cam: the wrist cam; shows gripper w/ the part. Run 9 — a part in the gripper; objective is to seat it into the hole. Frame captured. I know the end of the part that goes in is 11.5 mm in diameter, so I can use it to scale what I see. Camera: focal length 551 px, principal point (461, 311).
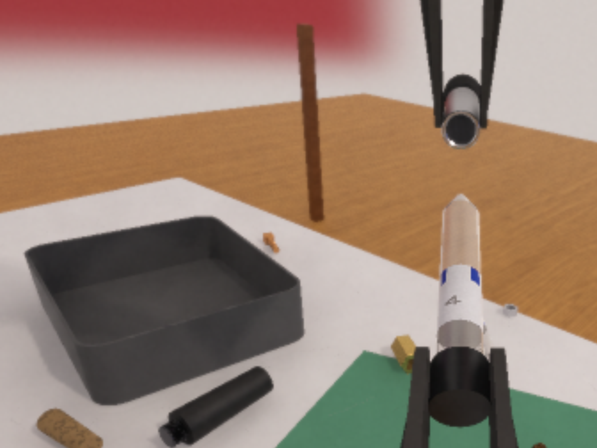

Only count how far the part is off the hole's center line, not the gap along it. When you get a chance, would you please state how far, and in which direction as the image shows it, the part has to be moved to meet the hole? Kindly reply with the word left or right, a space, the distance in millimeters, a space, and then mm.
left 1 mm
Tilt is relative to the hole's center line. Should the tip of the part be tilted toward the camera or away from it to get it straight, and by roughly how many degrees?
Away from the camera, 9°
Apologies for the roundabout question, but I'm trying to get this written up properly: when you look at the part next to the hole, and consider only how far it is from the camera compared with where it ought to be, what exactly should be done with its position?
Move it closer to the camera
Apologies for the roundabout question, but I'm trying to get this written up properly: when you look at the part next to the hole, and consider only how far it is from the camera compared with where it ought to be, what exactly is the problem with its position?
It's too far from the camera
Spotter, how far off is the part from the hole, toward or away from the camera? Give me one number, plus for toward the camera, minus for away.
-5 mm
